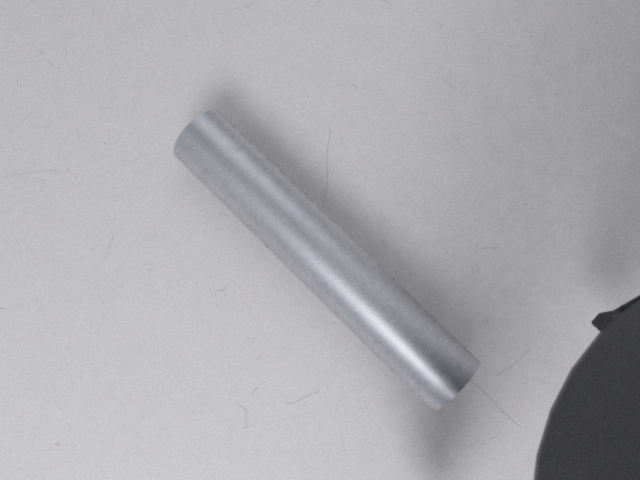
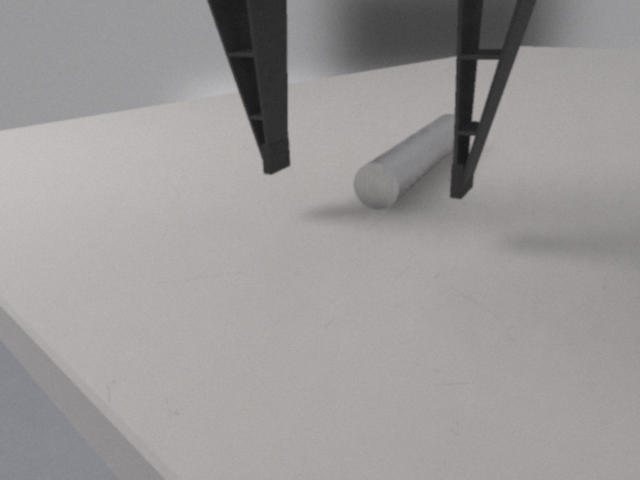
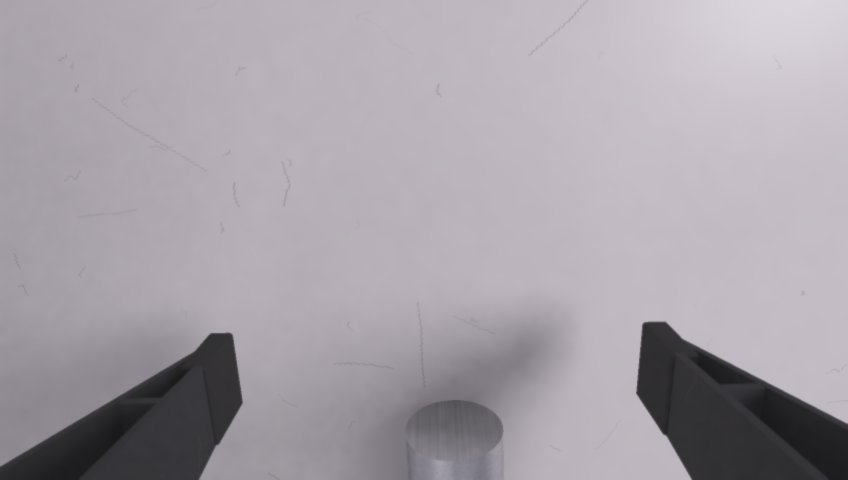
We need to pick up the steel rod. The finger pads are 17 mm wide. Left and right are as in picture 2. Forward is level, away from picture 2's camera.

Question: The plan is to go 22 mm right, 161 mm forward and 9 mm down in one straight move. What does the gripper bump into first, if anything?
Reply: The steel rod
